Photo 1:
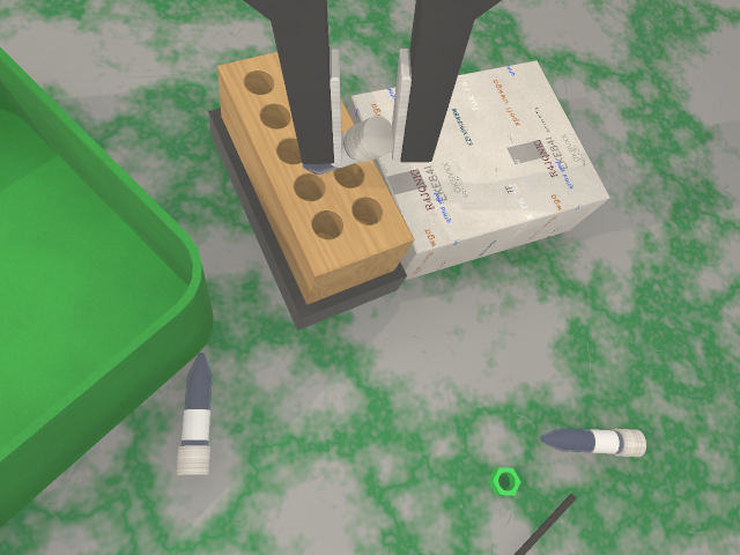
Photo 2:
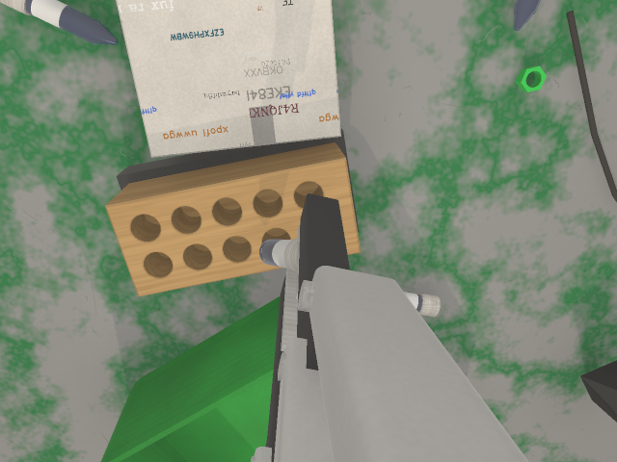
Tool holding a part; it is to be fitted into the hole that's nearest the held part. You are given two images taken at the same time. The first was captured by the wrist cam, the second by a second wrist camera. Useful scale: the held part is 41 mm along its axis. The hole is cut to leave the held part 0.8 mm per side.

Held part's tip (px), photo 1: (305, 165)
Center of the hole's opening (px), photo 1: (309, 186)
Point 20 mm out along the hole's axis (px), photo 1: (316, 153)
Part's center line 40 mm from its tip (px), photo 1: (376, 137)
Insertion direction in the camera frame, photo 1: [-0.19, 0.34, 0.92]
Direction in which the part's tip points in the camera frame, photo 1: [-0.57, 0.02, 0.82]
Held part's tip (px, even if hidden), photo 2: (263, 251)
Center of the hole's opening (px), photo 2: (276, 241)
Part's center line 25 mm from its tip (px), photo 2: (291, 254)
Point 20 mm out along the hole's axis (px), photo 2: (277, 265)
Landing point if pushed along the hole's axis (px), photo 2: (263, 244)
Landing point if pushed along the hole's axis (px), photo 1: (303, 174)

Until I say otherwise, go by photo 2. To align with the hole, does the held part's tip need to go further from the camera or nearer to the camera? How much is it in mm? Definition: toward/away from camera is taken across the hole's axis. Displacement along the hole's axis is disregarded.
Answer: Nearer, 1 mm

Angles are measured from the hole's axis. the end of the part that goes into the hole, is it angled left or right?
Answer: left

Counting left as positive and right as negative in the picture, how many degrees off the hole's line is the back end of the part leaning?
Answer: -20.4°

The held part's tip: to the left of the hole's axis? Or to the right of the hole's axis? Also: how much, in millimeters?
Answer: Left, 5 mm

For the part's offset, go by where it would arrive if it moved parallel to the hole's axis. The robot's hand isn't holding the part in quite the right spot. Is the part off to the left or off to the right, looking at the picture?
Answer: It's off to the left.

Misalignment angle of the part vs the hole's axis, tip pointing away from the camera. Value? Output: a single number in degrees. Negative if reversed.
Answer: 21.2

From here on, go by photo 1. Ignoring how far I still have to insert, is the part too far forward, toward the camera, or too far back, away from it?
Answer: It's too far back.

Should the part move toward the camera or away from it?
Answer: toward
